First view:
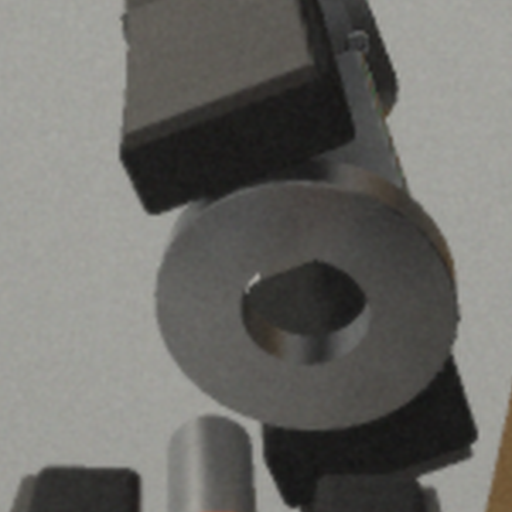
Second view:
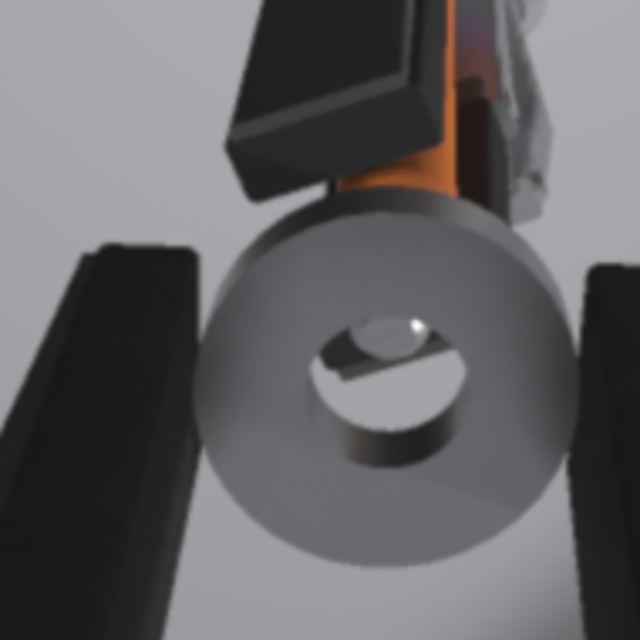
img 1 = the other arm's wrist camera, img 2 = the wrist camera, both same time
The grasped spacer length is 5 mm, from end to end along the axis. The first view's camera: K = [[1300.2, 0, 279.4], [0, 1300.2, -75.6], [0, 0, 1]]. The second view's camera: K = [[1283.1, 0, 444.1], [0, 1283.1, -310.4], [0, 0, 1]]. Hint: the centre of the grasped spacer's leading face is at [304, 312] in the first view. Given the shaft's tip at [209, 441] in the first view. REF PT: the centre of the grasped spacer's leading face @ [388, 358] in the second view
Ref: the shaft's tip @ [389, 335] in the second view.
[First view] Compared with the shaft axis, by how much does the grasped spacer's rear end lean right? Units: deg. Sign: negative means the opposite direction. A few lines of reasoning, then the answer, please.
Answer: Leading end at [304, 312]
10 mm back along its center line: [309, 260]
If it were straight, that would be at [297, 265]
The difference has a component of 12.3 px right
At about 7.97 px/mm, that's 12.3 / 7.97 = 1.5 mm
Its rear end leans asin(1.5 / 10) = 9° that way, so its leading end points left
Final answer: +9
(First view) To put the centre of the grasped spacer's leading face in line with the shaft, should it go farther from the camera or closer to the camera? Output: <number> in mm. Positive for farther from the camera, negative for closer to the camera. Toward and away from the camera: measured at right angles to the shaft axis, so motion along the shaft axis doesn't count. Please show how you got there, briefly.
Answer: The first view: leading end at [304, 312], shaft at [209, 441]
The second view: leading end at [388, 358], shaft at [389, 335]
Let g be the gap along the axis, d the offset away from the first view's camera, and s the offset to the right in the first view
s ≈ 11.9 mm
In the first view it looks 13.5 mm out along the axis: 0.64 g - 0.77 d + 0.05 s = 13.5
In the second view it looks 1.9 mm out along the axis: 0.69 g + 0.21 d - 0.69 s = 1.9
Solving: g = 15.8 mm, d = -3.7 mm
Final answer: +3.7
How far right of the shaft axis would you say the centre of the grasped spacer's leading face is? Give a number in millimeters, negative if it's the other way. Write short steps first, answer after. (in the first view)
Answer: Leading end at [304, 312], shaft at [209, 441]
Gap along the axis ≈ 15.9 mm
Pushed straight on, it lands at [318, 400]
Its miss has a component of 111.9 px right
Scale that way ≈ 9.37 px/mm
Offset = 111.9 / 9.37 = 11.9 mm
Final answer: +11.9
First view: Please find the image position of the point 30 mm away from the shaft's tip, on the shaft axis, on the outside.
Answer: [204, 281]
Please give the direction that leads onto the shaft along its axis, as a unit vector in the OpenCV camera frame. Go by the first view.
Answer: [0.07, 0.31, -0.95]
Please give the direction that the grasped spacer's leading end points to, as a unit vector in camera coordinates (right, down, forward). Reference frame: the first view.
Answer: [-0.08, 0.37, -0.92]
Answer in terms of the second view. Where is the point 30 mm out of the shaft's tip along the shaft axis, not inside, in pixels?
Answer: [376, 594]
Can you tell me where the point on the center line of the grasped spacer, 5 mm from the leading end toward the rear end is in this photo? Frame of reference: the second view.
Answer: [387, 392]
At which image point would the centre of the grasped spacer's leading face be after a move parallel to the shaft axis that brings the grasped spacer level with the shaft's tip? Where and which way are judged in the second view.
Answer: [394, 243]
